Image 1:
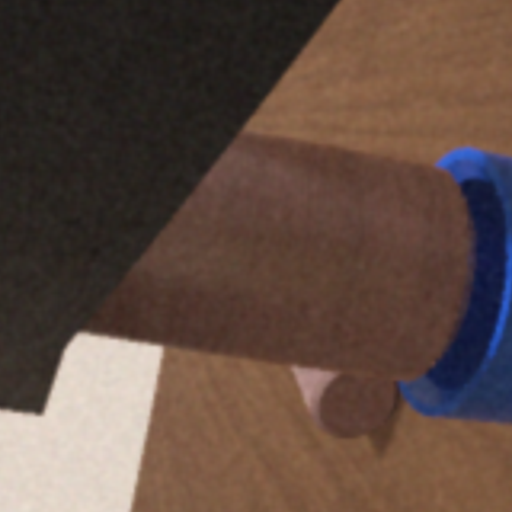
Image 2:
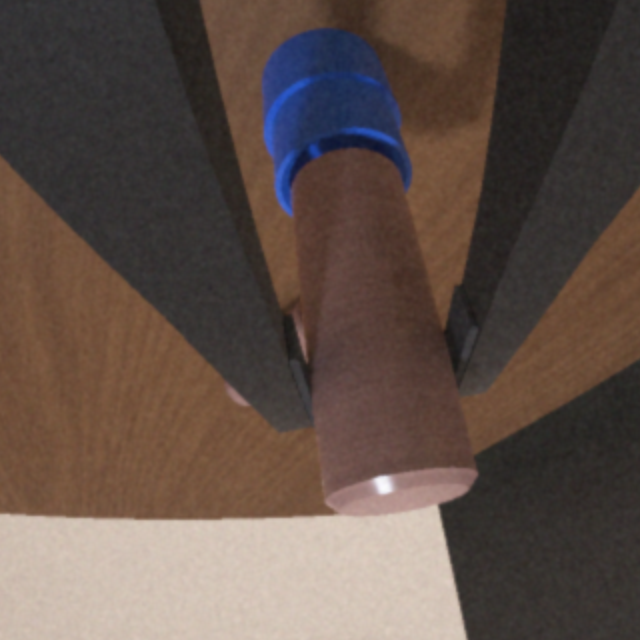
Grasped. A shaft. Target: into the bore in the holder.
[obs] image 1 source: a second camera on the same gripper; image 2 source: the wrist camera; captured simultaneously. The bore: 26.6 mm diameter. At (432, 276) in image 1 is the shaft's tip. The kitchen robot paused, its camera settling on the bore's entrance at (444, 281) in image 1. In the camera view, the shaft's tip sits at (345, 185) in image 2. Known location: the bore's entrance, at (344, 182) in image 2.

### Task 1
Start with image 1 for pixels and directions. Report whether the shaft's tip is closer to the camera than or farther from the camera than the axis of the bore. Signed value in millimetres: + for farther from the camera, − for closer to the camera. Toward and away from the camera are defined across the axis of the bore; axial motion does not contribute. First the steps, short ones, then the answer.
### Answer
Image 1: tip at (432, 276), bore at (444, 281)
Image 2: tip at (345, 185), bore at (344, 182)
Let g be the gap along the axis, d the offset away from image 1's camera, and s the offset downward in image 1
s ≈ -0.4 mm
In image 1 it looks 1.5 mm out along the axis: 0.89 g + 0.45 d = 1.5
In image 2 it looks 0.1 mm across the axis (right is positive): -0.5 d + 0.86 s = 0.1
Solving: g = 2.1 mm, d = -0.9 mm
Answer: -0.9

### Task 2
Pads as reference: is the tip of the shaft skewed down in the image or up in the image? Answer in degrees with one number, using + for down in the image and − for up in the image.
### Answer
2

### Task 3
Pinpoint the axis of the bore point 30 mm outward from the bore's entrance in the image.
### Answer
(213, 245)

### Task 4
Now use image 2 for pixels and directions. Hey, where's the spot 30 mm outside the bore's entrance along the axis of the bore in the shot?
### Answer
(365, 279)

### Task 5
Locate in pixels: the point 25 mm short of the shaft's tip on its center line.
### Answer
(360, 267)

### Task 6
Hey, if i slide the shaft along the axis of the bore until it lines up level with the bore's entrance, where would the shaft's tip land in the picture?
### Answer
(344, 179)

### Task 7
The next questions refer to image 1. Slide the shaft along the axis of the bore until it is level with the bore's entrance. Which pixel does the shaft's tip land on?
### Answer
(448, 278)
